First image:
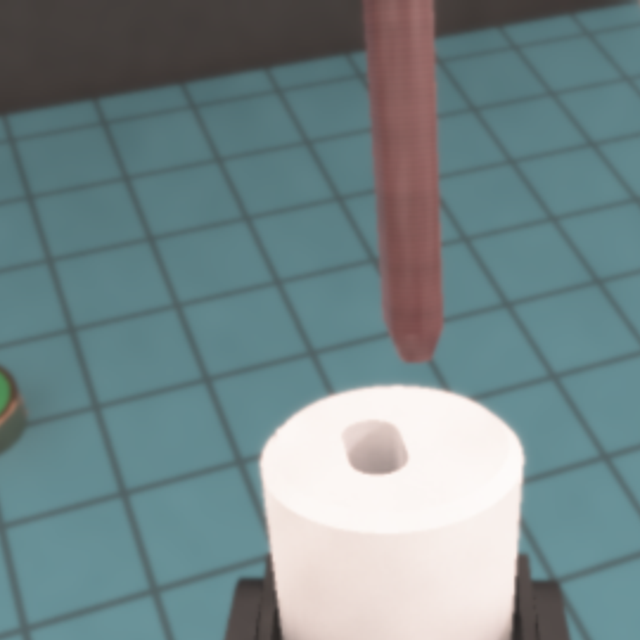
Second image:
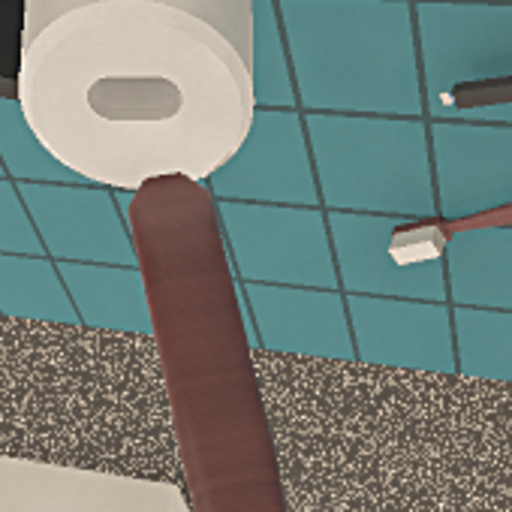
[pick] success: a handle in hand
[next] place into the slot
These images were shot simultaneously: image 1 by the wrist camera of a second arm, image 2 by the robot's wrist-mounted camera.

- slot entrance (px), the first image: [374, 446]
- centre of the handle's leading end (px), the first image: [414, 354]
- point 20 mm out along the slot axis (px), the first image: [367, 289]
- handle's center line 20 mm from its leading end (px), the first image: [405, 175]
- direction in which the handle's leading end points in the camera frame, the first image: [0.06, 0.88, 0.47]
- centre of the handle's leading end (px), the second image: [165, 184]
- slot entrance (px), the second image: [134, 98]
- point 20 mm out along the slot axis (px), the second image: [131, 211]
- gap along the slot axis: 9.7 mm
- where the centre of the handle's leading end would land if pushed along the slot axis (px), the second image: [166, 131]
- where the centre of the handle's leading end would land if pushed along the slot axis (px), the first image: [415, 425]
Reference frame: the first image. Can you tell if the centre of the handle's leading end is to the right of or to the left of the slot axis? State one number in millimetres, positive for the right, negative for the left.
5.1
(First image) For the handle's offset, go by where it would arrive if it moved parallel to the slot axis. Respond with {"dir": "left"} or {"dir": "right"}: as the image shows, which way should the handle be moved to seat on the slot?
{"dir": "left"}
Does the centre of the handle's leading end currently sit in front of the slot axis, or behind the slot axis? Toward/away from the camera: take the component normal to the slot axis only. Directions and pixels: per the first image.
behind
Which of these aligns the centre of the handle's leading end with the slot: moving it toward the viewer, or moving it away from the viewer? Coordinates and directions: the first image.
toward
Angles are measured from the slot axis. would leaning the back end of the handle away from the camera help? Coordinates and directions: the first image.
no
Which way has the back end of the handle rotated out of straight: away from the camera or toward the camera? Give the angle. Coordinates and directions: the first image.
Away from the camera, 11°
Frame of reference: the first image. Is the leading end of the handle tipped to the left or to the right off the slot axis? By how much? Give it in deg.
2° right
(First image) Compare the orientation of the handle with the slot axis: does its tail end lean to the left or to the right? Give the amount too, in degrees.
2° left
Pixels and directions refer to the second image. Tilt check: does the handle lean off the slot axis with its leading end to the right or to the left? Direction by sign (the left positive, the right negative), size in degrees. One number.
11
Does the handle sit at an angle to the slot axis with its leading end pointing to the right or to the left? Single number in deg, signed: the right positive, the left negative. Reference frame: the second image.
-11
